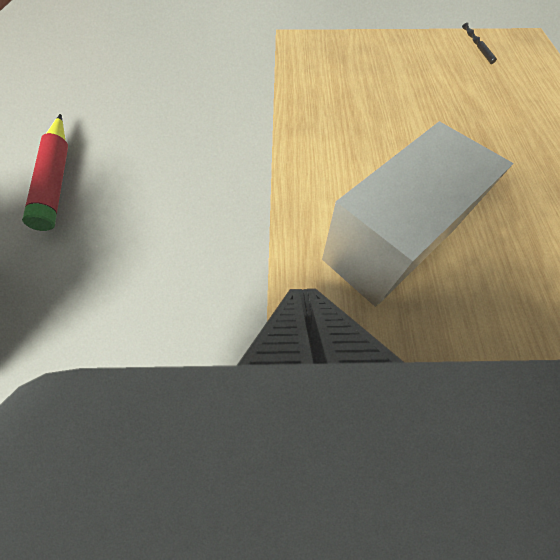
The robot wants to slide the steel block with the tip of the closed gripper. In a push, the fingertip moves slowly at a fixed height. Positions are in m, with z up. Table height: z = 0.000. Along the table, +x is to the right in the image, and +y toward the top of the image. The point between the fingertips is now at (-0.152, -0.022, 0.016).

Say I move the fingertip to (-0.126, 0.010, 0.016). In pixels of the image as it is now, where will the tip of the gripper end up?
(350, 244)

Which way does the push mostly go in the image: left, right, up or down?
up

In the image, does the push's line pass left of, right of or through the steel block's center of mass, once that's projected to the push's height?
Left of it

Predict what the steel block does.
It slides, and turns clockwise by about 10° (seen from above).
